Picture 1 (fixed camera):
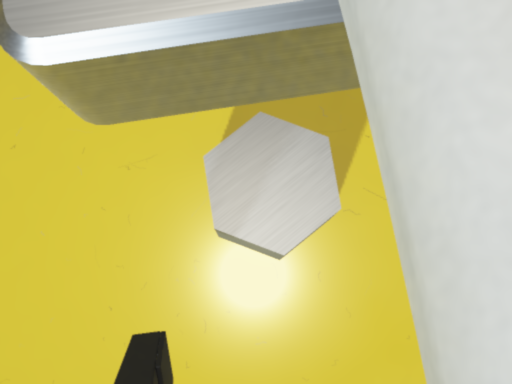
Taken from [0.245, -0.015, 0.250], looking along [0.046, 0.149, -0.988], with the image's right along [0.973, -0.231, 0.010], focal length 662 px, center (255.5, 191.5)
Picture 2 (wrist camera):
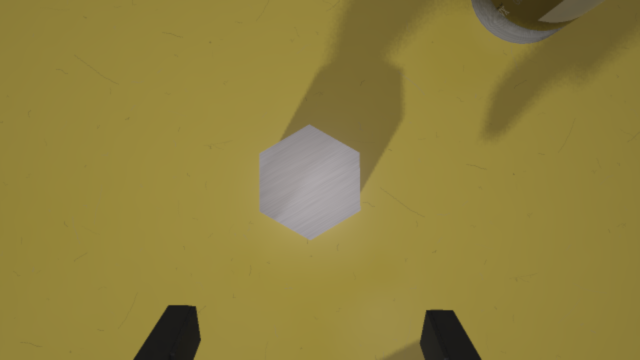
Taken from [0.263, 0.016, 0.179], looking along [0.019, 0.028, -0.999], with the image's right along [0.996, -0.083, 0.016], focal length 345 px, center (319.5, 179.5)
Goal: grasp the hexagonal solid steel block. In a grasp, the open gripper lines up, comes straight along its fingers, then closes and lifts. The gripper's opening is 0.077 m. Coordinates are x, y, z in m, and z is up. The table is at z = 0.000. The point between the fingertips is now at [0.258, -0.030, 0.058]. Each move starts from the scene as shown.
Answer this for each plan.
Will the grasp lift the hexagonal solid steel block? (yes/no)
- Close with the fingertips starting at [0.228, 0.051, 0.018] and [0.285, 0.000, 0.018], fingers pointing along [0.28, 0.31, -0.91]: yes
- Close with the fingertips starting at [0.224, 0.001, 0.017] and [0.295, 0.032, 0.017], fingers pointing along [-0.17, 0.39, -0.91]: yes
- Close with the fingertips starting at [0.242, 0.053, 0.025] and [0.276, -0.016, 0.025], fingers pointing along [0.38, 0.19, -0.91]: yes
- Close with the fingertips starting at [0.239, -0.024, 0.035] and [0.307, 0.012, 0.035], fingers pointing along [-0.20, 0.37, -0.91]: no
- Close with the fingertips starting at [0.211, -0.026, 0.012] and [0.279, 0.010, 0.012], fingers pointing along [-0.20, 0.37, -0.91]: no
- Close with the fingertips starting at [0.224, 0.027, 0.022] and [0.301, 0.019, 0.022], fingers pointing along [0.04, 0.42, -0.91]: yes
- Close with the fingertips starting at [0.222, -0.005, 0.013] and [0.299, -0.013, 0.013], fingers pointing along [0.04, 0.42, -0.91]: no
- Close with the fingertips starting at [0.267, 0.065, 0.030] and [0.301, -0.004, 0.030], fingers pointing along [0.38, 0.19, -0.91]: no
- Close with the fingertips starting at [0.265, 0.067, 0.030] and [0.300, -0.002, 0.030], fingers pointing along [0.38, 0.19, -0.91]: no
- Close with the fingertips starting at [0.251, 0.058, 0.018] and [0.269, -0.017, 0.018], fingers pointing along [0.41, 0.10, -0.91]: yes
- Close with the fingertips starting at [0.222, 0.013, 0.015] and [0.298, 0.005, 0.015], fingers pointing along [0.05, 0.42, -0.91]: yes
